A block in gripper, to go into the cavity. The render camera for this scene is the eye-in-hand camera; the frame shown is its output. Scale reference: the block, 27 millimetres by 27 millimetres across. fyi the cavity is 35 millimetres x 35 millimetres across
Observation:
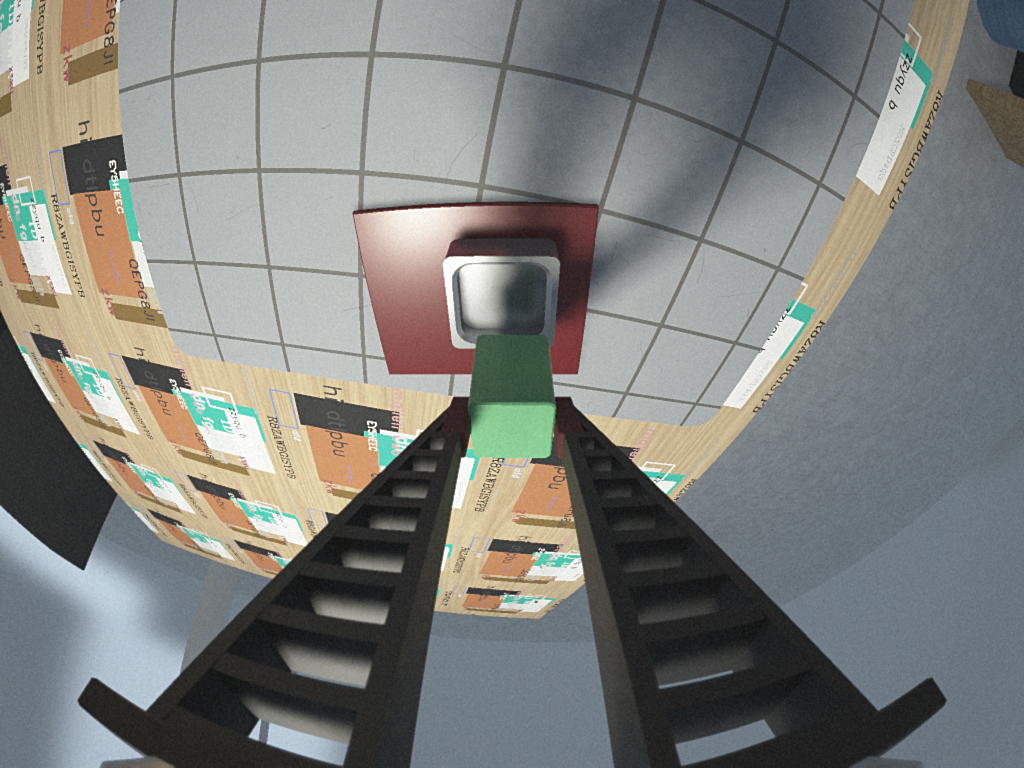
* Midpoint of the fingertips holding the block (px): (511, 407)
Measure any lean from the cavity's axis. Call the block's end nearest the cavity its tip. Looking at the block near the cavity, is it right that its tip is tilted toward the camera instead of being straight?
No
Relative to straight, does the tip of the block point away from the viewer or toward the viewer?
away
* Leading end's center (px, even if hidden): (512, 362)
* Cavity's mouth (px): (502, 305)
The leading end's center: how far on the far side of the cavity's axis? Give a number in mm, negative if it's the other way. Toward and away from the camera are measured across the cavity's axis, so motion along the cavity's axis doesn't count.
15.5
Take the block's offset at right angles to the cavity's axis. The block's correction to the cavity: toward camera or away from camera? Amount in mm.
Toward camera, 15.5 mm.
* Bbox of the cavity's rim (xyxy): [455, 267, 548, 340]
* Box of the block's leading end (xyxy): [477, 335, 547, 386]
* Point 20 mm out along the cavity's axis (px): (501, 335)
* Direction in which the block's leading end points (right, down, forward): [0.01, -0.67, 0.75]
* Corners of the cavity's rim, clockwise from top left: (455, 267), (548, 267), (543, 340), (461, 340)
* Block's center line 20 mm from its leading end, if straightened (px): (512, 398)
